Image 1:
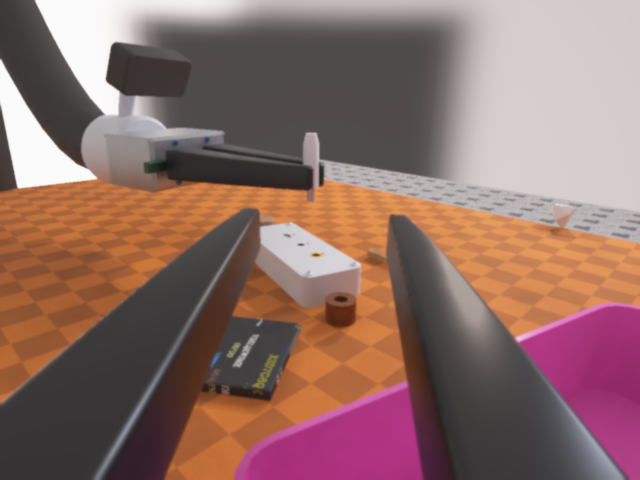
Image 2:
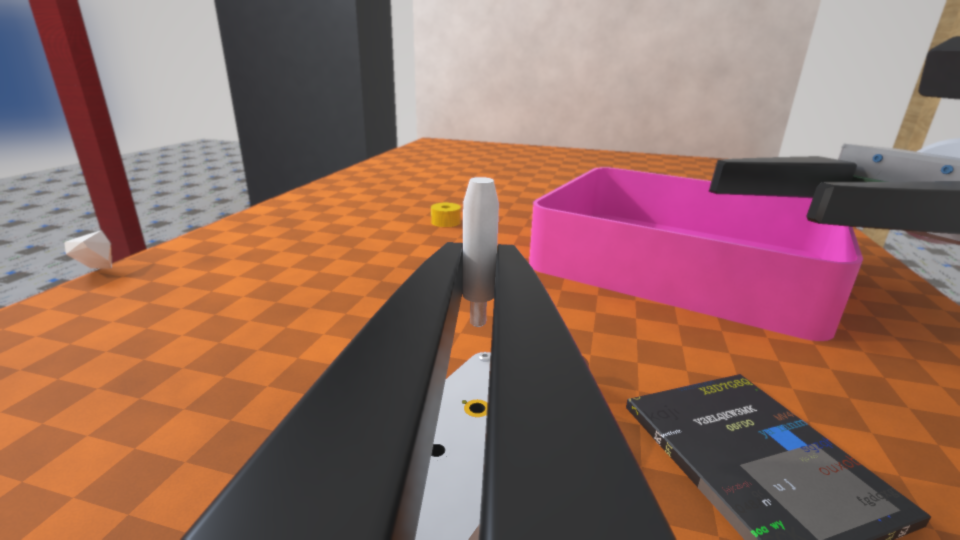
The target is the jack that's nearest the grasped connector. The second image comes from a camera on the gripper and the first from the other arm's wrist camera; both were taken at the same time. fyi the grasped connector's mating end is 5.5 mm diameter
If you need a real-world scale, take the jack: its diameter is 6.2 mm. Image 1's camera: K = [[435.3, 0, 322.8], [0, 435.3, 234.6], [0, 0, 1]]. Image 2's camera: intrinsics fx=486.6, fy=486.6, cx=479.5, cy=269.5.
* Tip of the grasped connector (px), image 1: (310, 202)
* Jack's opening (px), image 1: (316, 255)
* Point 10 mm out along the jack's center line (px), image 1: (316, 242)
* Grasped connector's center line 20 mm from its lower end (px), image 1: (311, 174)
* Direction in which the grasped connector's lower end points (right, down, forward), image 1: [-0.02, 0.95, 0.31]
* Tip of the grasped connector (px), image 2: (477, 324)
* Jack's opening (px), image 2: (477, 408)
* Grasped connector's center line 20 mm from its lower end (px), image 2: (479, 269)
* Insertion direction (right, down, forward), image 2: [-0.02, 0.91, 0.41]
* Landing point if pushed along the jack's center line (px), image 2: (475, 417)
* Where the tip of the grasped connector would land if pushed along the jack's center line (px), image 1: (310, 253)

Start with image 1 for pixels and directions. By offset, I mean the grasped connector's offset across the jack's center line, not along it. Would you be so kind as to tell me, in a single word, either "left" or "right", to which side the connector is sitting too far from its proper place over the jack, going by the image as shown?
left

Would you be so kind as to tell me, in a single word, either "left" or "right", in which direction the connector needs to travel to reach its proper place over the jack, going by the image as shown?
right

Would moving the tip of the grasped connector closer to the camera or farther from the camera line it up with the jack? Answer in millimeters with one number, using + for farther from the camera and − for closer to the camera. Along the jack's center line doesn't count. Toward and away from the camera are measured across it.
-3

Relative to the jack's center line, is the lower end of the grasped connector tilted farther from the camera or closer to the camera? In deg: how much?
0°

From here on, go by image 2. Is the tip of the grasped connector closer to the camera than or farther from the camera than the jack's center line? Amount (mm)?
5 mm closer

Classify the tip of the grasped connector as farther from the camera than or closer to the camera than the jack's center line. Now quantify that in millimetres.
5 mm closer

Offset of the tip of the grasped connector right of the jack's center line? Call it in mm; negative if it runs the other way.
-1
